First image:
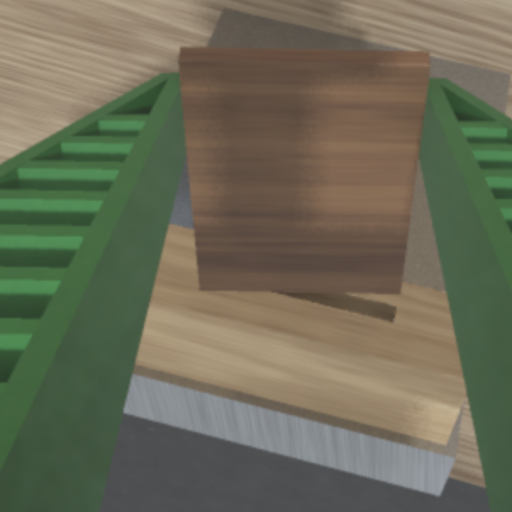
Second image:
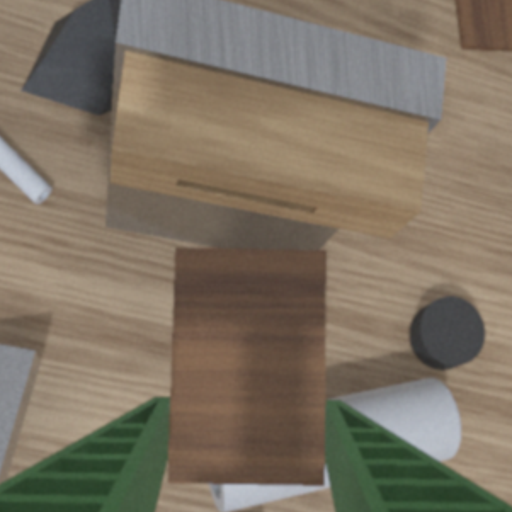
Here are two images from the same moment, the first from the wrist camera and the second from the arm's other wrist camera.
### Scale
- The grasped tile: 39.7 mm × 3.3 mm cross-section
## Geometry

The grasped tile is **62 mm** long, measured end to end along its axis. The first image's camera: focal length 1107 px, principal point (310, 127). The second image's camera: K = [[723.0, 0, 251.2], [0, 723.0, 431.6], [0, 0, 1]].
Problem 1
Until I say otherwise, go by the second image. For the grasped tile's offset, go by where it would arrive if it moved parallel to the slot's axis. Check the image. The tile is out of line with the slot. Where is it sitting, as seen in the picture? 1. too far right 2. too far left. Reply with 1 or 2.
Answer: 1
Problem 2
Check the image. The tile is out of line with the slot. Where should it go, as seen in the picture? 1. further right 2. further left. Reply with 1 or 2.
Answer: 2
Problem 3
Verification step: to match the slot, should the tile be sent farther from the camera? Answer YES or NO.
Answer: YES
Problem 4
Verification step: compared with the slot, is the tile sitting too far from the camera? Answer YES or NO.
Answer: NO
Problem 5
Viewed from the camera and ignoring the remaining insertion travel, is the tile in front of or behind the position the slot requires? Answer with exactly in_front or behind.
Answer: in_front
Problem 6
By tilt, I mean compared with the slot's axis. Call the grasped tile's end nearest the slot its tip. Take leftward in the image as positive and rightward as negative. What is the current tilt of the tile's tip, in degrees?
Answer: 5°
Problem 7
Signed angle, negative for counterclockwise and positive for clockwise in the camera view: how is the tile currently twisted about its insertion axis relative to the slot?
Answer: -12°
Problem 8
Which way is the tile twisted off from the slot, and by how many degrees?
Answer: Counterclockwise, 12°
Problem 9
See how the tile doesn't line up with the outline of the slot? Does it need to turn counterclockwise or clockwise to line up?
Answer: clockwise
